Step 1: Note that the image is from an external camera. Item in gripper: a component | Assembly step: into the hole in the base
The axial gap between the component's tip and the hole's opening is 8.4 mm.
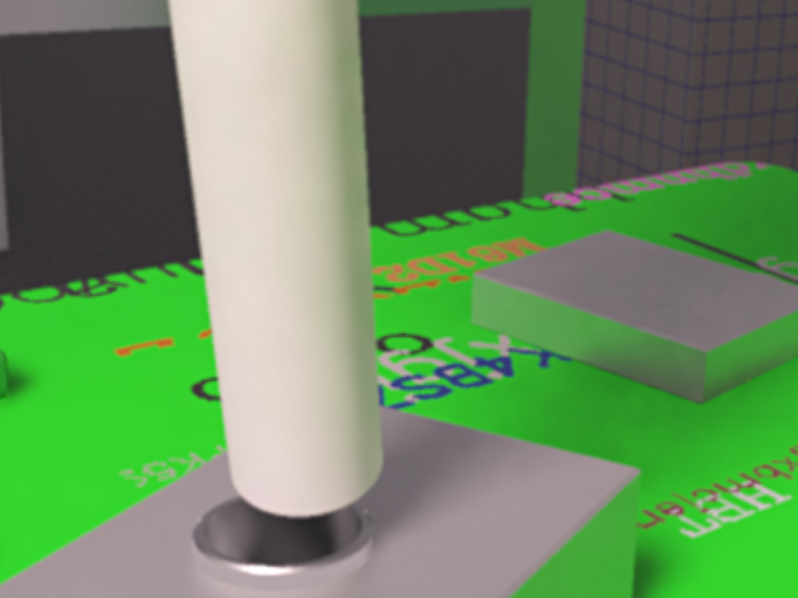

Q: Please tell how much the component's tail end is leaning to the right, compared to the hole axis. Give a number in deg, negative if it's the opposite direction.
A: -4
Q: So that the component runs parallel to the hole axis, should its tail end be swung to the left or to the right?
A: Right
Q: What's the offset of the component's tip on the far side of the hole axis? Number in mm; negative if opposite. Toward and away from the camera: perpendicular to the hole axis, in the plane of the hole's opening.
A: 1
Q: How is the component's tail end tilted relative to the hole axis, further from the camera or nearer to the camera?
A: Nearer
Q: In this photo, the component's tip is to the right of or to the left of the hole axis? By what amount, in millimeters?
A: Right, 3 mm
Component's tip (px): (307, 463)
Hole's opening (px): (284, 526)
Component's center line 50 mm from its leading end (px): (275, 120)
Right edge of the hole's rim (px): (362, 523)
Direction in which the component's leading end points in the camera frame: [-0.09, 0.80, 0.60]
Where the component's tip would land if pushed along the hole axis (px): (307, 523)
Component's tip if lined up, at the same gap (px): (284, 466)
